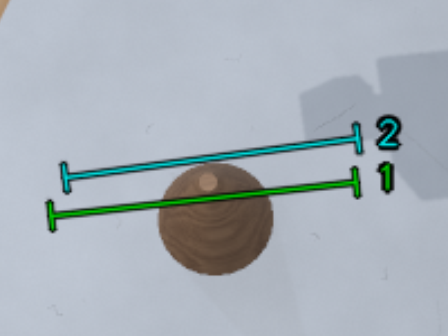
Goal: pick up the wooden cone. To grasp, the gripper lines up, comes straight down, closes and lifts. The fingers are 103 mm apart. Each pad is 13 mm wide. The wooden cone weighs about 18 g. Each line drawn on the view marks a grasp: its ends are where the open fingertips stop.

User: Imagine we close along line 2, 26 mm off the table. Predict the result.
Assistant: A finger catches its edge, and pushes it aside.
